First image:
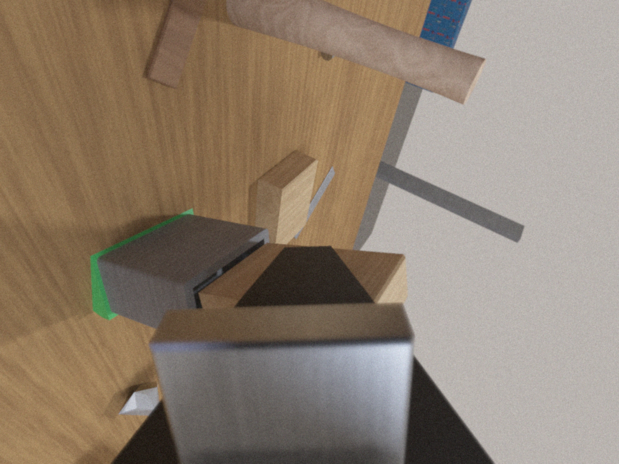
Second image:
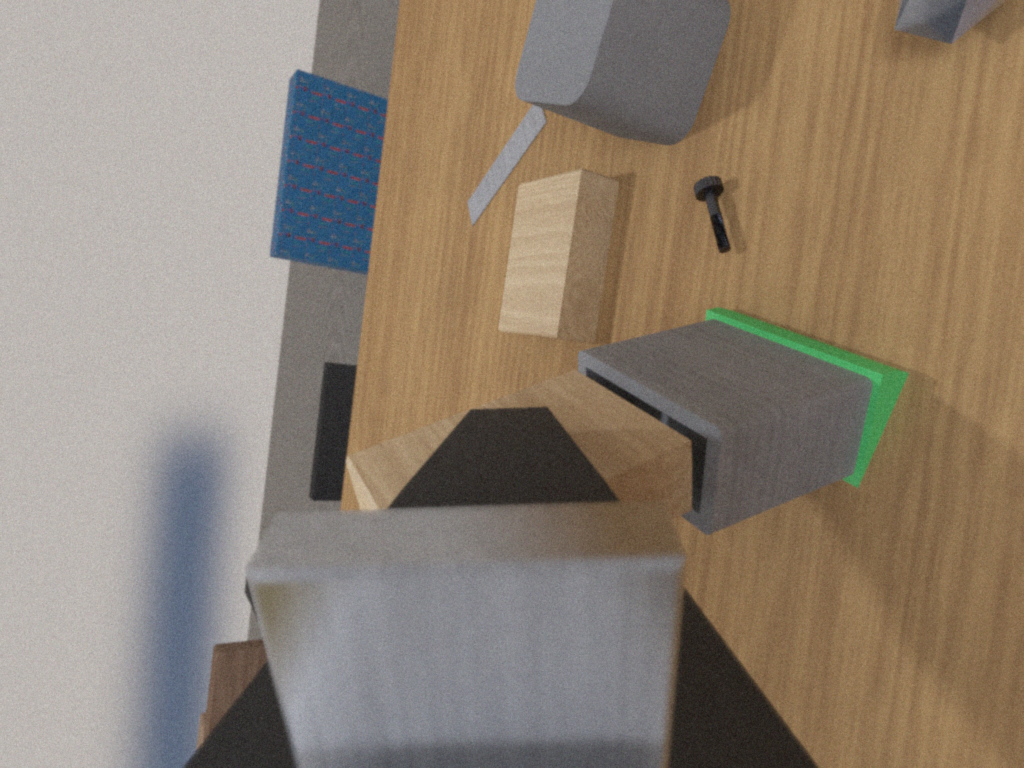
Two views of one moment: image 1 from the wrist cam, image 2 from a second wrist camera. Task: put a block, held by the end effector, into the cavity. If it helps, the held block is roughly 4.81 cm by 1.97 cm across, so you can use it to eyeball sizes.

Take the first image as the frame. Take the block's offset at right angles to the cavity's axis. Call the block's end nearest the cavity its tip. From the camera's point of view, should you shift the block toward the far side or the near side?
The near side
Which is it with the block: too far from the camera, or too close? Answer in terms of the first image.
Too far from the camera, 0.8 mm.
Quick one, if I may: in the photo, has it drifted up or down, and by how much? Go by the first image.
Down, 0.9 mm
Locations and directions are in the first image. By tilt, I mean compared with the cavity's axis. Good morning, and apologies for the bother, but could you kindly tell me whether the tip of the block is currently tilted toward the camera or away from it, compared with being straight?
Away
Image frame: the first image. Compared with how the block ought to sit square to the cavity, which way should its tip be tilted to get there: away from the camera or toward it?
Toward it
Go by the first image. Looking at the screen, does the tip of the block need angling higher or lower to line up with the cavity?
Higher
